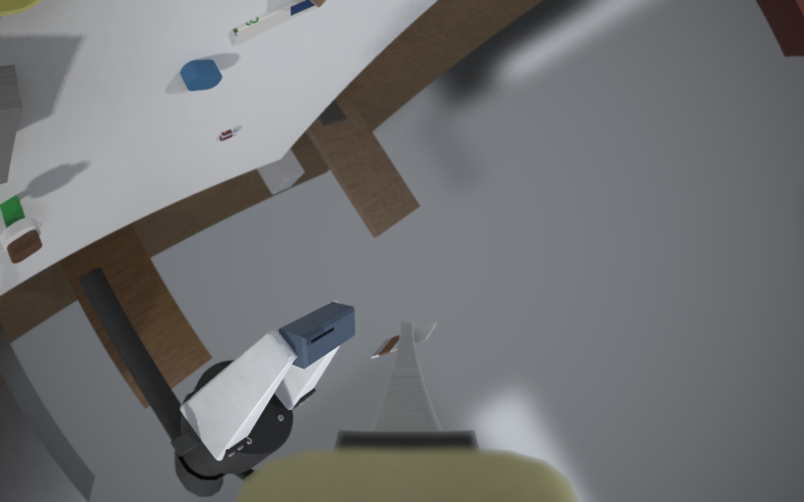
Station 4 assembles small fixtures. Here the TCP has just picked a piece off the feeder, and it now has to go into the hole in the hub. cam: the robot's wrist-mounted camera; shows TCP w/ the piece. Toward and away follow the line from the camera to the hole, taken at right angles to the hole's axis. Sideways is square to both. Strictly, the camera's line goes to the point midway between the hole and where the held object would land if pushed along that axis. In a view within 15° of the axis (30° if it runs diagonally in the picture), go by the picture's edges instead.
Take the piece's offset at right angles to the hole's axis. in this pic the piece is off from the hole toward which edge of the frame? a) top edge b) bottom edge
a

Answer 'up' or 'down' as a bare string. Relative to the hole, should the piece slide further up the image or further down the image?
down

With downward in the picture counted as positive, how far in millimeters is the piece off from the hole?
-0.9 mm

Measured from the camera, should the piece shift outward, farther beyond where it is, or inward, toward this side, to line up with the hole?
Inward

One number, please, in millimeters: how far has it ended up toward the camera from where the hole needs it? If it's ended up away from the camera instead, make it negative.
-1.8 mm

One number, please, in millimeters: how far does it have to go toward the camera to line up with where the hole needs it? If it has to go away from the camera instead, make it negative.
+1.8 mm

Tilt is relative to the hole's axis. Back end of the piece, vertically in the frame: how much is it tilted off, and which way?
28°, up

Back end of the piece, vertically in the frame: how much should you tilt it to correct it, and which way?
28°, down
